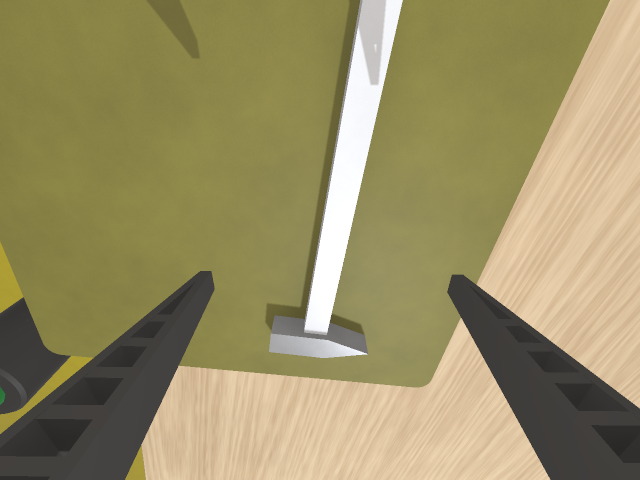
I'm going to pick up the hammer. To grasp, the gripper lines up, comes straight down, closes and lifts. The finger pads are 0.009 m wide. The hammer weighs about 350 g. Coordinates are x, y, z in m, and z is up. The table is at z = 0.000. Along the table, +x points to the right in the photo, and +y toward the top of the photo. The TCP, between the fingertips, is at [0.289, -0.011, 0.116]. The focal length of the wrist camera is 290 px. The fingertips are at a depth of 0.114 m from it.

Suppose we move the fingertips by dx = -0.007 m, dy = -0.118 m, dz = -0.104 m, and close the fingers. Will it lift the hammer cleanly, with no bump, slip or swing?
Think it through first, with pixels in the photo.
Open fingertips: [265, 321] and [368, 322]
Their height above the table: 0.013 m
Way in: clear.
The fingers overlap it by 0.004 m from their tips.
Width at the pads: 0.021 m
Once gripped, the pads press on it about 5° from head-on.
Weight: about 350 g
Center of mass: [314, 320], 0.003 m horizontally from the middle of where it's gripped
The pads can hold that.
Answer: Yes
